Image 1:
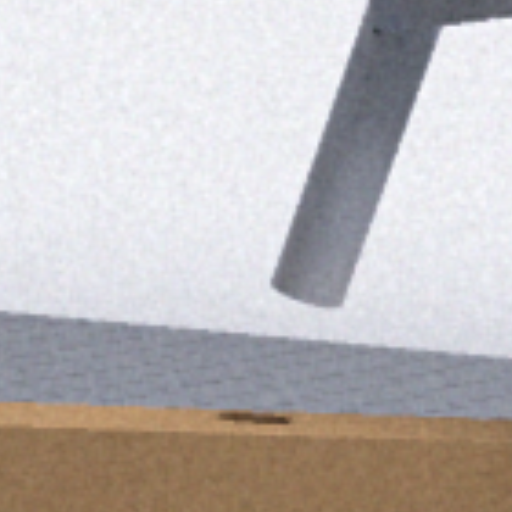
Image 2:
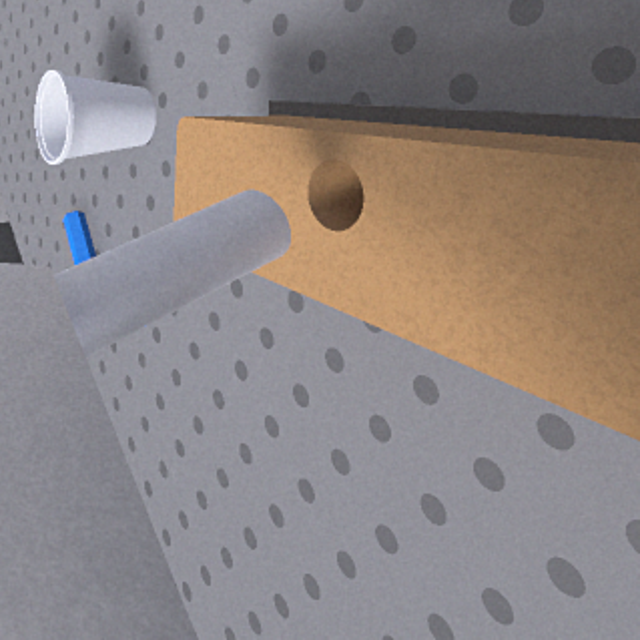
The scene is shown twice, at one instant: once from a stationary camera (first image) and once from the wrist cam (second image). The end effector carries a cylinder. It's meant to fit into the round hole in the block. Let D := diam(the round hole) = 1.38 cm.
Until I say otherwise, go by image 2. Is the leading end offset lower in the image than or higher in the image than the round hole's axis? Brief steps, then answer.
Leading end at (259, 224), round hole at (334, 195)
Gap along the axis ≈ 21.5 mm
Pushed straight in, it lands at (359, 217)
Its miss has a component of 23.8 px toward the bottom of the picture
Scale that way ≈ 5.37 px/mm
Offset = 23.8 / 5.37 = 4.4 mm
Answer: lower
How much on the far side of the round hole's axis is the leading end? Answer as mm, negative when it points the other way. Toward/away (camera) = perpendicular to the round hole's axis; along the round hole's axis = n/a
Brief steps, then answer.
Image 2: leading end at (259, 224), round hole at (334, 195)
Image 1: leading end at (306, 293), round hole at (253, 418)
Let g be the gap along the axis, d the offset away from image 2's camera, and s the offset downward in image 2
s ≈ 4.4 mm
In image 2 it looks 11.9 mm out along the axis: 0.73 g + 0.69 d - 0.01 s = 11.9
In image 1 it looks 21.2 mm out along the axis: 0.99 g - 0.05 d - 0.1 s = 21.2
Solving: g = 21.6 mm, d = -5.5 mm
Answer: -5.5
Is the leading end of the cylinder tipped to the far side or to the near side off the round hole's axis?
far side
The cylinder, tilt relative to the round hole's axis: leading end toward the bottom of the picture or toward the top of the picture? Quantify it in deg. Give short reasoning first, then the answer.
Leading end at (259, 224)
30 mm back along its center line: (124, 289)
If it were straight, that would be at (102, 234)
The difference has a component of 54.2 px toward the bottom of the picture
At about 6.4 px/mm, that's 54.2 / 6.4 = 8.5 mm
Its back end leans asin(8.5 / 30) = 16° that way, so its leading end points toward the top of the picture
Answer: up, 16 degrees
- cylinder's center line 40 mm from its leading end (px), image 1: (388, 61)
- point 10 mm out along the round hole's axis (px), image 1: (259, 359)
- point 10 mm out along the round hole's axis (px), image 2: (290, 197)
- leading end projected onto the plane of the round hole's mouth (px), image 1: (294, 422)
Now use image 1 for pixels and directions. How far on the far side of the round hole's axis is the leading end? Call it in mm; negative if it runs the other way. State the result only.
-1.4
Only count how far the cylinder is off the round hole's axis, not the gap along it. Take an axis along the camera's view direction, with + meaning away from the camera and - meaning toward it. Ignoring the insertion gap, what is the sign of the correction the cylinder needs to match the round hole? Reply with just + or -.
+
